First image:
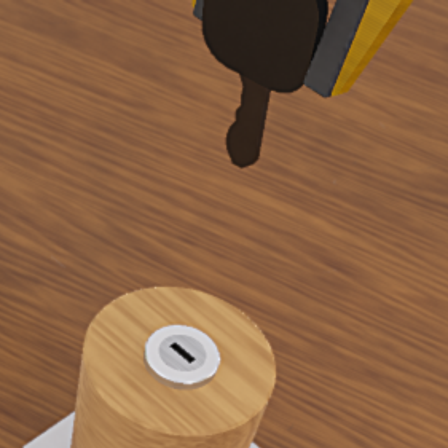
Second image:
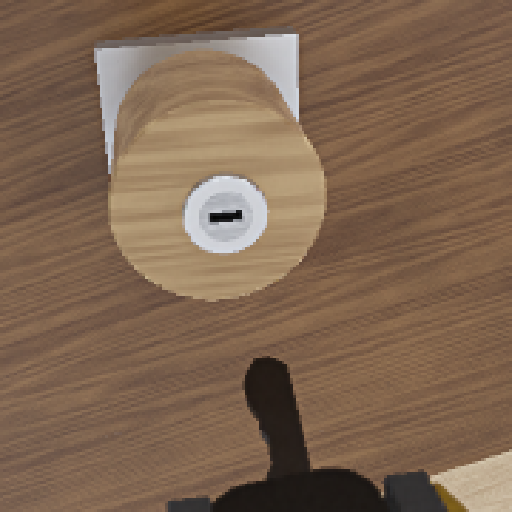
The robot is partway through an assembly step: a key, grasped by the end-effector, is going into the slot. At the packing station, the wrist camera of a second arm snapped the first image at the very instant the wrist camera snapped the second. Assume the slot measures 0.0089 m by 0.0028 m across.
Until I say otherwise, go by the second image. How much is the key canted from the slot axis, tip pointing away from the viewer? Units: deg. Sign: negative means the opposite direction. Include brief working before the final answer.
Tip at (262, 362)
20 mm back along its center line: (280, 453)
If it were straight, that would be at (281, 440)
The difference has a component of 13.4 px away from the viewer
At about 4.9 px/mm, that's 13.4 / 4.9 = 2.7 mm
Its rear end leans asin(2.7 / 20) = 8° that way, so its tip points toward the viewer
Answer: -8

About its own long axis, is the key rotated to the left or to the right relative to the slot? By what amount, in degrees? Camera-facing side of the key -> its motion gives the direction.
Left, 7 degrees

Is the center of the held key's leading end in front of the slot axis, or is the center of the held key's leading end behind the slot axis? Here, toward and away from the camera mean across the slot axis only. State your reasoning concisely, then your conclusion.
The second image: tip at (262, 362), slot at (225, 216)
The first image: tip at (239, 163), slot at (182, 352)
Let g be the gap along the axis, d the offset away from the second image's camera, and s the offset to the right in the second image
s ≈ 0.4 mm
In the second image it looks 27.2 mm out along the axis: 0.45 g + 0.9 d = 27.2
In the first image it looks 47.8 mm out along the axis: 0.67 g - 0.68 d - 0.29 s = 47.8
Solving: g = 67.8 mm, d = -3.7 mm
Answer: In front

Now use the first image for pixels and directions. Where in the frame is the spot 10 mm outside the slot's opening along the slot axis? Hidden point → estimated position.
(188, 330)

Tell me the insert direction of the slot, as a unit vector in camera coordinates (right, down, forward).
[-0.12, 0.59, 0.80]

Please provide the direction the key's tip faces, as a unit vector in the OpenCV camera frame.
[-0.01, 0.52, 0.86]

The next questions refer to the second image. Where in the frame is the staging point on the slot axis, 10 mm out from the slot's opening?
(230, 234)

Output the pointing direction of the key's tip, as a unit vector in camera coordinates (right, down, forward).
[-0.10, -0.50, 0.86]

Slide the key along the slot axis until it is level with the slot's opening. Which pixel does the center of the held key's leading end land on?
(224, 205)

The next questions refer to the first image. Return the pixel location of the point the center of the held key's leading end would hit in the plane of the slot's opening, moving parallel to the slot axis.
(189, 347)
